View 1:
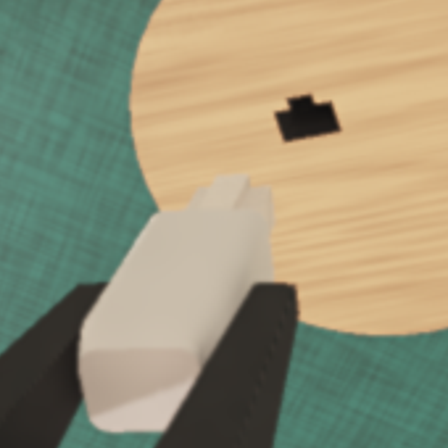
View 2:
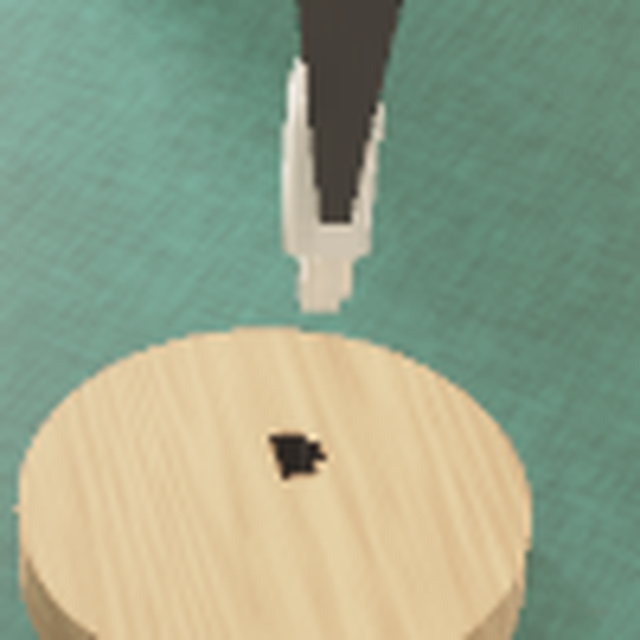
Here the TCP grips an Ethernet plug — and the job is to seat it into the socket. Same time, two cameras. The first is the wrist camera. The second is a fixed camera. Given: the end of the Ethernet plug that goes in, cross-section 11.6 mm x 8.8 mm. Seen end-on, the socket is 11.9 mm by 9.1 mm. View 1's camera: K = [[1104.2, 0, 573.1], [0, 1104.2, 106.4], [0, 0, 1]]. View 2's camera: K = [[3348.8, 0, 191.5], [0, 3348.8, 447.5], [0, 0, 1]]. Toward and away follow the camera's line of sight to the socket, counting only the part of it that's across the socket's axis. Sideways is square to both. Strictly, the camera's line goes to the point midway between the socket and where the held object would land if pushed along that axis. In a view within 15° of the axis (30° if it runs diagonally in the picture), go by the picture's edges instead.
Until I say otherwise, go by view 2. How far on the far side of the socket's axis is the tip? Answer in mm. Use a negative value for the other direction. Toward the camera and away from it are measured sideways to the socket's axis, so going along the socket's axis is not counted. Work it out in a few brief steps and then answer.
View 2: tip at (317, 289), socket at (293, 454)
View 1: tip at (237, 204), socket at (307, 121)
Let g be the gap along the axis, d the offset away from view 2's camera, and s the offset to the right in view 2
s ≈ 2.7 mm
In view 2 it looks 29.2 mm out along the axis: 0.72 g + 0.69 d = 29.2
In view 1 it looks -3.8 mm across the axis (right is positive): -0.9 d - 0.44 s = -3.8
Solving: g = 37.8 mm, d = 2.9 mm
Answer: 2.9
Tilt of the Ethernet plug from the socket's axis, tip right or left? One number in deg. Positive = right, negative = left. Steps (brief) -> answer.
Tip at (317, 289)
10 mm back along its center line: (321, 247)
If it were straight, that would be at (320, 245)
The difference has a component of 1.6 px right
At about 5.78 px/mm, that's 1.6 / 5.78 = 0.3 mm
Its back end leans asin(0.3 / 10) = 2° that way, so its tip points left
Answer: -2
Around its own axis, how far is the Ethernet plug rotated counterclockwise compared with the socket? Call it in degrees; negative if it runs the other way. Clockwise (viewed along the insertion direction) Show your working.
Across its tip, its midline runs from (292, 288) to (342, 289)
Matched to the socket, that would run from (293, 291) to (341, 286)
So it's rolled about 12° clockwise
Answer: -12
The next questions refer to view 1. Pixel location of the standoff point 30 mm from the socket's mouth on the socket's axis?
(268, 197)
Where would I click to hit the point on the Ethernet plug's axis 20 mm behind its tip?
(204, 269)
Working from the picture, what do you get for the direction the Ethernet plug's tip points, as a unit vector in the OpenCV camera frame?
[-0.04, -0.39, 0.92]
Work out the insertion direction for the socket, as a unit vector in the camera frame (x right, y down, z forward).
[0.00, -0.41, 0.91]
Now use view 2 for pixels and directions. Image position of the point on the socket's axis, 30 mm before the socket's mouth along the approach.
(299, 332)
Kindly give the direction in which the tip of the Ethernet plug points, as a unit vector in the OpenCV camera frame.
[-0.04, 0.69, 0.72]
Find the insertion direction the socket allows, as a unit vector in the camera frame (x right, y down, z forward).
[-0.02, 0.72, 0.69]
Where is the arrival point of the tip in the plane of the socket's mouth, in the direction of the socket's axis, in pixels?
(308, 444)
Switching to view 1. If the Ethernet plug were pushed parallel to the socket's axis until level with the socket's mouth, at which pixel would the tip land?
(291, 108)
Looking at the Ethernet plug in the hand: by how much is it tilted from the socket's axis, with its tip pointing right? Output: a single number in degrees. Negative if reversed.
-1
